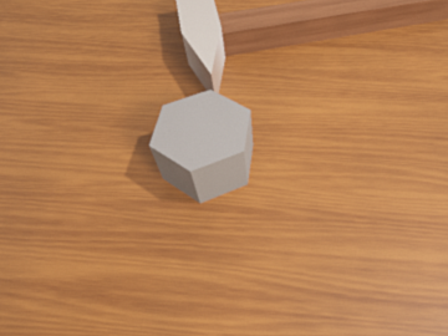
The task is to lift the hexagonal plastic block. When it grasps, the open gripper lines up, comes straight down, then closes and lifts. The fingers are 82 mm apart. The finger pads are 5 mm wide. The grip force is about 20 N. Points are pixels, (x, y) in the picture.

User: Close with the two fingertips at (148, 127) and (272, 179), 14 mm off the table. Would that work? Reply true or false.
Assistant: true
